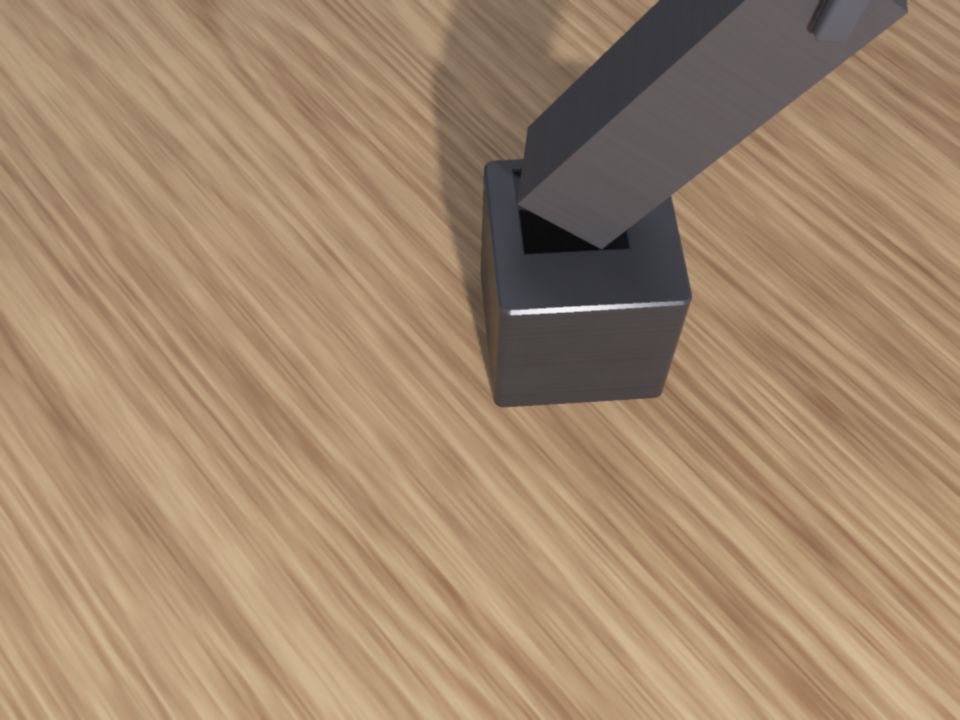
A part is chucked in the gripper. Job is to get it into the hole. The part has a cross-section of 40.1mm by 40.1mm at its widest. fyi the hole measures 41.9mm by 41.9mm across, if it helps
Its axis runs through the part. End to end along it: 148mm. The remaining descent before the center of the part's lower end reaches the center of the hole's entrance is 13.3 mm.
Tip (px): [564, 187]
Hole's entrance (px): [570, 208]
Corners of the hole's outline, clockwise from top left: [513, 170], [615, 165], [630, 247], [524, 253]
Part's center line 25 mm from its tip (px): [603, 153]
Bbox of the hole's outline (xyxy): [513, 165, 630, 253]
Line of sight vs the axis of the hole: 39 degrees
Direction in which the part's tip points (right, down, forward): [-0.54, 0.41, 0.74]
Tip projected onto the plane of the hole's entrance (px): [561, 208]
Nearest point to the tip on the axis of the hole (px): [573, 187]

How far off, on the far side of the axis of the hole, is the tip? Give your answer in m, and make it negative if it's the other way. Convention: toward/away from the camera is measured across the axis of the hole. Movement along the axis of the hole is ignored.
-0.001

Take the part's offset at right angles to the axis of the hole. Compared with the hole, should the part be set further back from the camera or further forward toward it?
Further back

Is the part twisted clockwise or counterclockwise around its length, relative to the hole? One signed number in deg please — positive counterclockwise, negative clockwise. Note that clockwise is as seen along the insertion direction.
-12

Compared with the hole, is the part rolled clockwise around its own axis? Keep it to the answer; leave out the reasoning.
Yes

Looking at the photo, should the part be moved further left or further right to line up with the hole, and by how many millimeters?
Further right, 4 mm

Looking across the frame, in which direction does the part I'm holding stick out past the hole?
To the left.

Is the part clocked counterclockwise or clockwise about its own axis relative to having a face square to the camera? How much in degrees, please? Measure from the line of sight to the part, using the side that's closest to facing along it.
31 degrees counterclockwise

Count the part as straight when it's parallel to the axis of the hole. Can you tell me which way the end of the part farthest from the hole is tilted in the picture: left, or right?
Right
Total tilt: 32 degrees
